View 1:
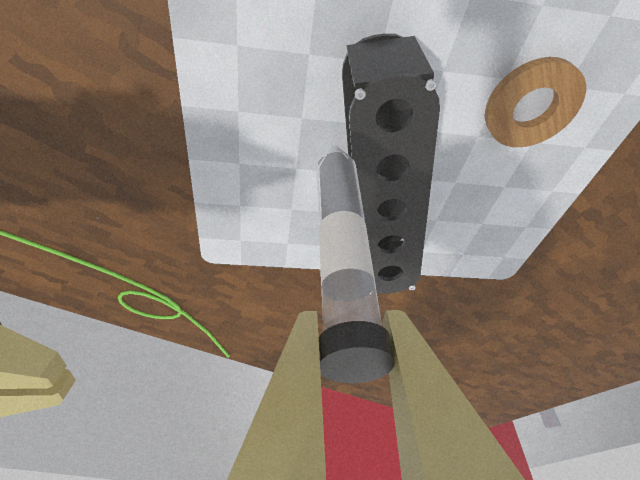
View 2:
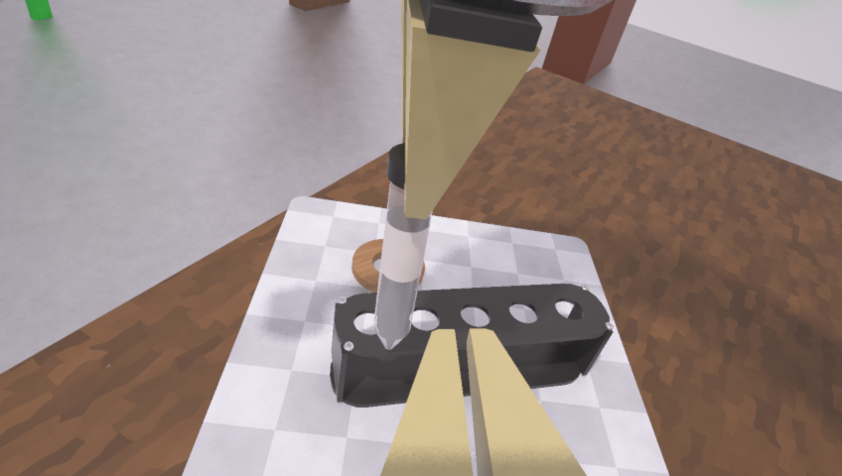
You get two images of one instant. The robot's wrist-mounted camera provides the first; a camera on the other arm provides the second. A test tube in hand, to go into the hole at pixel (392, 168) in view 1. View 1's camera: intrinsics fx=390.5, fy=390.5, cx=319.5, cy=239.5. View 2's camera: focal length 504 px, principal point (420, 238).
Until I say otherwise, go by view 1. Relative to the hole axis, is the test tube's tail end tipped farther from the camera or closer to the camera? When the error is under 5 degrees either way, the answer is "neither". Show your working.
If it were straight, the test tube would be seen about 34° from end-on
It's seen about 33° from end-on
Its tail end leans 34 - 33 = 1° closer to the camera, so its tip points farther from the camera
Answer: neither

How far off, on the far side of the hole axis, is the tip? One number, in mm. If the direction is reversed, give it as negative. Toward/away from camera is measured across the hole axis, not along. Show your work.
View 1: tip at (334, 149), hole at (392, 168)
View 2: tip at (388, 346), hole at (424, 318)
Let g be the gap along the axis, d the offset away from view 1's camera, and s the offset to the right in view 1
s ≈ -25.9 mm
In view 1 it looks -15.6 mm out along the axis: 0.63 g + 0.78 d + 0.08 s = -15.6
In view 2 it looks -13.1 mm across the axis (right is positive): 0.86 d - 0.52 s = -13.1
Solving: g = 16.8 mm, d = -30.9 mm
Answer: -30.9

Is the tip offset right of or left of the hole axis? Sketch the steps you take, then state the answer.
Tip at (334, 149), hole at (392, 168)
Gap along the axis ≈ 16.6 mm
Pushed straight in, it lands at (332, 129)
Its miss has a component of 52.2 px left
Scale that way ≈ 2.02 px/mm
Offset = 52.2 / 2.02 = 25.8 mm
Answer: Left

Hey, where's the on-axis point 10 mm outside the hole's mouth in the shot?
(396, 180)

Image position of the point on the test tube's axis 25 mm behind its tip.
(337, 183)

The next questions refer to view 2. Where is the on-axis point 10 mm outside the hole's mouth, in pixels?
(427, 305)

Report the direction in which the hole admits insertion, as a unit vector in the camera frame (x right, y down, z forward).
[-0.16, 0.76, 0.62]

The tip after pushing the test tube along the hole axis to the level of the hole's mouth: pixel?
(384, 367)

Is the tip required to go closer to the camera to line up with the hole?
No

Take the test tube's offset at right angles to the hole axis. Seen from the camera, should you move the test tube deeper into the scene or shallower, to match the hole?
Deeper
